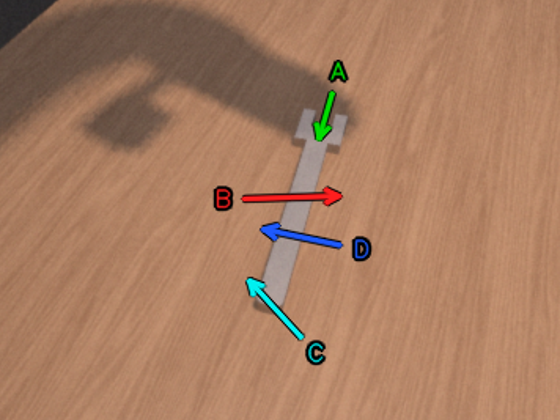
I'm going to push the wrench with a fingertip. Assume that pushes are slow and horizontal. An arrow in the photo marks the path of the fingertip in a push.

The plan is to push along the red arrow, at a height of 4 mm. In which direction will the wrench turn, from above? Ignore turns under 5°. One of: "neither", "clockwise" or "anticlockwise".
anticlockwise
